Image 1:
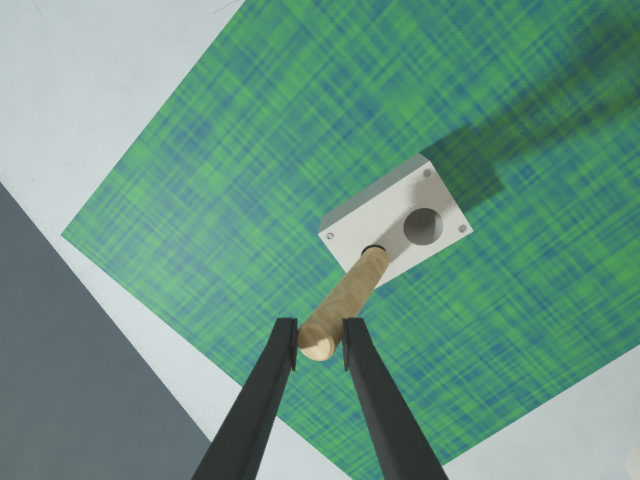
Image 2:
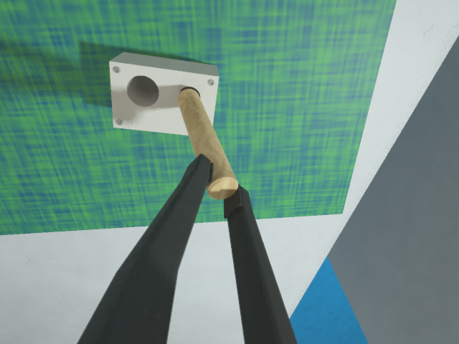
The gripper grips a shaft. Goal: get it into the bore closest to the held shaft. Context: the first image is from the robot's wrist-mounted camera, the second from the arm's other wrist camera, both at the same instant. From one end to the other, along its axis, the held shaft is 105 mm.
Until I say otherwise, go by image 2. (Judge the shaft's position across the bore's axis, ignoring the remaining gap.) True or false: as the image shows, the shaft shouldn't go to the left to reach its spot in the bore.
True
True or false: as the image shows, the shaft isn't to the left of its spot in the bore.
False
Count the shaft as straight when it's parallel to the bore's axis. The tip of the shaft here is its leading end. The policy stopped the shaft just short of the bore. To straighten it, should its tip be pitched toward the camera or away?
Its tip should be pitched away from the camera.
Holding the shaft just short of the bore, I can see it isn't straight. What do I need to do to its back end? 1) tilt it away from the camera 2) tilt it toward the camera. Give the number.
2
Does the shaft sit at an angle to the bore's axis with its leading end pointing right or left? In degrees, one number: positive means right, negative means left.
-15.3
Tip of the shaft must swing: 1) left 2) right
2
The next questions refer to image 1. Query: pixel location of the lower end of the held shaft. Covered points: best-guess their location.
(376, 259)
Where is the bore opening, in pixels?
(374, 257)
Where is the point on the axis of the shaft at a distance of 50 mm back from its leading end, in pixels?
(353, 290)
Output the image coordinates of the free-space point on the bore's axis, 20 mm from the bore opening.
(376, 268)
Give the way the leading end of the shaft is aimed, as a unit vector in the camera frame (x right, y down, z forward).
[0.38, -0.30, 0.87]
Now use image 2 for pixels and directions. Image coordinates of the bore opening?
(189, 97)
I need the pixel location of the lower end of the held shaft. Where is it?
(188, 98)
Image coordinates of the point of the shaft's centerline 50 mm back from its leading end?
(201, 133)
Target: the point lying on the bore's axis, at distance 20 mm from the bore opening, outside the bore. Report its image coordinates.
(188, 105)
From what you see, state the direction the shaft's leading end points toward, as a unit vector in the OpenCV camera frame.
[-0.29, -0.67, 0.68]
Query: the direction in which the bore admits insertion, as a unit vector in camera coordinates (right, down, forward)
[-0.08, -0.52, 0.85]
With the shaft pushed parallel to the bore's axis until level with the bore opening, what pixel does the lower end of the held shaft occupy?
(188, 96)
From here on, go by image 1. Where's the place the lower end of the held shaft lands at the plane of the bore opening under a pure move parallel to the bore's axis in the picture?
(376, 257)
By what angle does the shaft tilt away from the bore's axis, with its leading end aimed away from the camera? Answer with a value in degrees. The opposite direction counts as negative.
3.4
